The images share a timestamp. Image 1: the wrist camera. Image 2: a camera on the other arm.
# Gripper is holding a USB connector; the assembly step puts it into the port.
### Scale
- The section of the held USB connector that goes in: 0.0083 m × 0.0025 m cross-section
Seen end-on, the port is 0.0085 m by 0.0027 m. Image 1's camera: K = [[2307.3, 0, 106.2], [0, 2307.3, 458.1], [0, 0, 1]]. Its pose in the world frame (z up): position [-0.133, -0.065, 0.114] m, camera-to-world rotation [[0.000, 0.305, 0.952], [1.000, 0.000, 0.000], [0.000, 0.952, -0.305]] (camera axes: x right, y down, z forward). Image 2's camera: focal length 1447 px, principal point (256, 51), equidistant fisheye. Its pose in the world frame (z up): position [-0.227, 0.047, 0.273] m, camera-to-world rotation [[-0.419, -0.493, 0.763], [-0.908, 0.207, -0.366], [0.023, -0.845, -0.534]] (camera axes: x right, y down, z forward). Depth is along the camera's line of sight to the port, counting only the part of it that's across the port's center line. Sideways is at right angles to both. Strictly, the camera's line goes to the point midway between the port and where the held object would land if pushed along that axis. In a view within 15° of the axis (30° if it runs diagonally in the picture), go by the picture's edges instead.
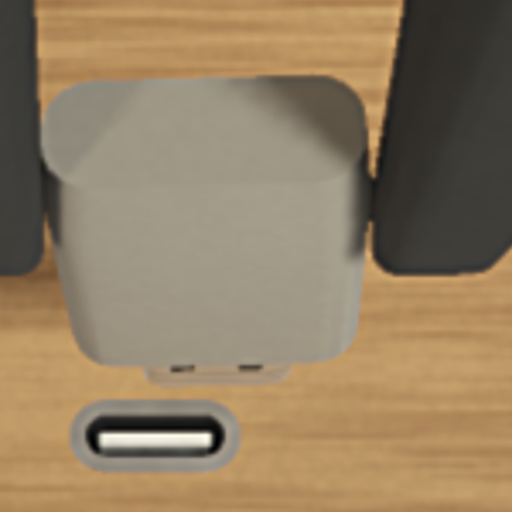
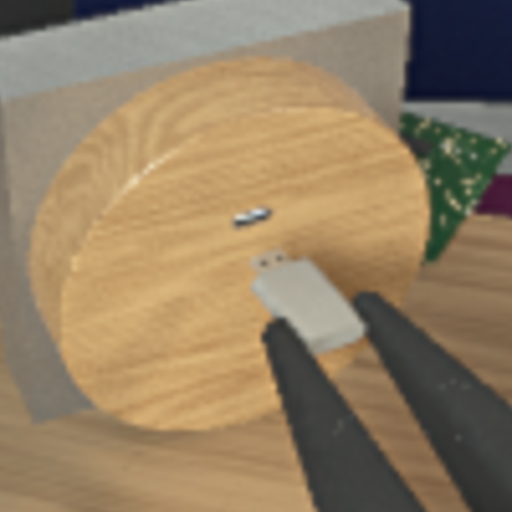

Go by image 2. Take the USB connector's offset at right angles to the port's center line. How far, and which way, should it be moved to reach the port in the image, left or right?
2.6 mm right
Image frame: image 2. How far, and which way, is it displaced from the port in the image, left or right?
2.6 mm left
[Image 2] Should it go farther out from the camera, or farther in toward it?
Farther out from the camera, 1.9 mm.
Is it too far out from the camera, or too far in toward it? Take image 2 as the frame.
Too far in toward the camera, 1.9 mm.
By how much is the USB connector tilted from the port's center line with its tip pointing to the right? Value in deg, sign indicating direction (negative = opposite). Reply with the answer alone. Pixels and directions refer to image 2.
-3
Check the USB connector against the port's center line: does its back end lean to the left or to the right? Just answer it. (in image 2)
Right
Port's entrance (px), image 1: (155, 435)
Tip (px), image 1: (217, 365)
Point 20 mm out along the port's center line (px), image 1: (162, 316)
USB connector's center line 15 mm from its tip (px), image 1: (211, 261)
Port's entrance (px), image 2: (251, 217)
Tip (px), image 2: (265, 256)
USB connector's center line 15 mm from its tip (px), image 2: (299, 297)
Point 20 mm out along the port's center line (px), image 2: (291, 271)
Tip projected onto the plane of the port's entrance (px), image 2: (239, 219)
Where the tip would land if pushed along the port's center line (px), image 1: (206, 443)
